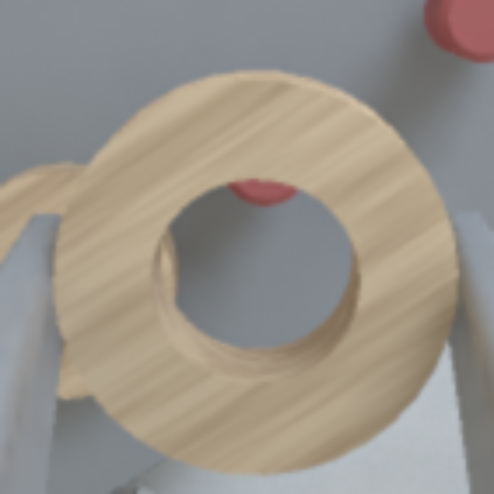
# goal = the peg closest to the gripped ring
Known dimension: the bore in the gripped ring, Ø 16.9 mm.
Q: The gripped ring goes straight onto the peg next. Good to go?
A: Yes. It's lined up and straight, so slide it straight on.
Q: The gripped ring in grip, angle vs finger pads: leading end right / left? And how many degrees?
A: 0 deg
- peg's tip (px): (265, 162)
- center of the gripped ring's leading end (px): (256, 256)
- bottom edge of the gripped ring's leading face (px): (255, 433)
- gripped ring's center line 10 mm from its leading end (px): (255, 278)
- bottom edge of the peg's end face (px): (265, 198)
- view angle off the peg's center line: 7 deg
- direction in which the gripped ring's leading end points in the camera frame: [0.01, -0.03, 1.00]
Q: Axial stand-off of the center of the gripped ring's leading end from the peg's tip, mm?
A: Hard to tell when looking along the axis: probably 61 to 82 mm. A side view would help.
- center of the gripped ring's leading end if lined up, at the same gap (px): (270, 257)
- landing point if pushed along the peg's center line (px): (256, 161)
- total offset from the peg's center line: 1.2 mm
